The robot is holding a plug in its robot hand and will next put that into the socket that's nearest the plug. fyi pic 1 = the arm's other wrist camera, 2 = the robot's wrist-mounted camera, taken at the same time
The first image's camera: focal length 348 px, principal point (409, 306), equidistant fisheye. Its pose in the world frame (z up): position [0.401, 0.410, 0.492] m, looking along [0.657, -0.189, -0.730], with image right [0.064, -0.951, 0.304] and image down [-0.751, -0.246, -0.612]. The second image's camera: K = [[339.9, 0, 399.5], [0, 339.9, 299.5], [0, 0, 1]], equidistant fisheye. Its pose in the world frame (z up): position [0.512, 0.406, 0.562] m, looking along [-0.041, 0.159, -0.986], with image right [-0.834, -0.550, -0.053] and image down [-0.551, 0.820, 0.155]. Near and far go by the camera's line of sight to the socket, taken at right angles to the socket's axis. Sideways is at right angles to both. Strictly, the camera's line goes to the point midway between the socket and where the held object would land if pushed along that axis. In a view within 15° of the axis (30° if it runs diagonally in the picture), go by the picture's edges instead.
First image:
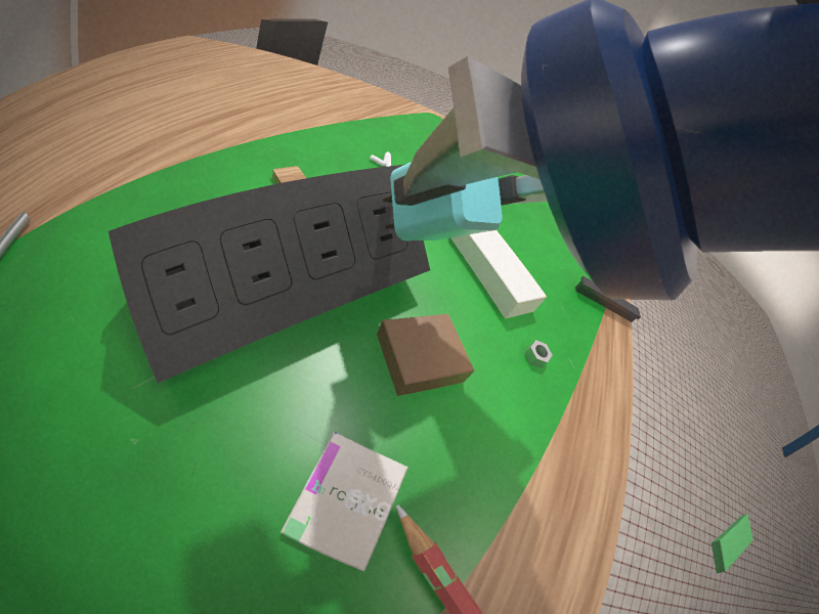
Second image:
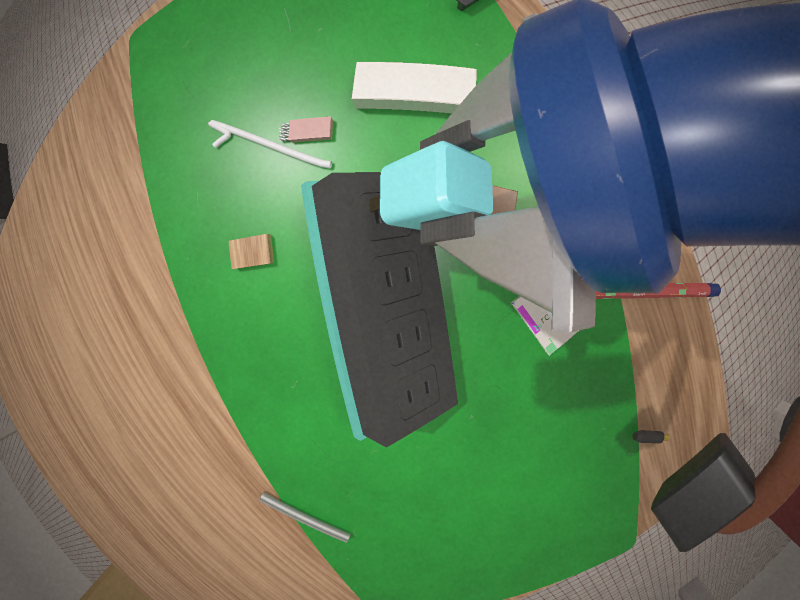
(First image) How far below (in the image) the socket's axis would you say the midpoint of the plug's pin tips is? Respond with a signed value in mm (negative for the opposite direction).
-4.2
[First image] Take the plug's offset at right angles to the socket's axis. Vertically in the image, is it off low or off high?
High
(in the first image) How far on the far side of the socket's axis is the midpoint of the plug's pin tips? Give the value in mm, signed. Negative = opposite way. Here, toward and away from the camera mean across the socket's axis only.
3.7
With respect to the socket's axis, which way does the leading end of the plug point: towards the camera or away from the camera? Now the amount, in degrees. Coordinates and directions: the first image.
Away, 1°
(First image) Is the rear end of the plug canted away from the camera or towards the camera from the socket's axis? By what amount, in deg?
Towards, 1°
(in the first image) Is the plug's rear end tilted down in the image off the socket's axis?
No
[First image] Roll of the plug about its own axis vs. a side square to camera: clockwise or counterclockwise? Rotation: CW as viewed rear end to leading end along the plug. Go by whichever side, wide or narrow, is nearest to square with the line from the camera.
Clockwise
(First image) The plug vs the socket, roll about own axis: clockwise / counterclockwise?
Clockwise
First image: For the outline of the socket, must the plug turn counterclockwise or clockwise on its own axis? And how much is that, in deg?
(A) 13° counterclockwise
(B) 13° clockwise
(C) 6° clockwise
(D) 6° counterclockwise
A
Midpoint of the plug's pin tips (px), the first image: (389, 214)
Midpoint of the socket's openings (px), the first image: (383, 224)
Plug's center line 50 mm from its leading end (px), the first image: (469, 189)
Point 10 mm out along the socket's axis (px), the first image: (396, 221)
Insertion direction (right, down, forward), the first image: [-0.64, -0.05, 0.77]
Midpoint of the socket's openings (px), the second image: (387, 215)
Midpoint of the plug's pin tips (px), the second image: (381, 207)
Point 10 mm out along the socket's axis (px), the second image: (400, 211)
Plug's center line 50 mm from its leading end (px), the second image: (459, 183)
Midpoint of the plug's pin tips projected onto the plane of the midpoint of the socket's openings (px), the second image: (379, 208)
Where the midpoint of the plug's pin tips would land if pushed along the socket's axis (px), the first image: (387, 214)
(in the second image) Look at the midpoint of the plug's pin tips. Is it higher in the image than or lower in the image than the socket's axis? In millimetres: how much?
Higher, 4.4 mm
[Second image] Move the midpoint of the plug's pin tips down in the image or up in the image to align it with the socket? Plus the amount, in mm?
Down, 4.4 mm
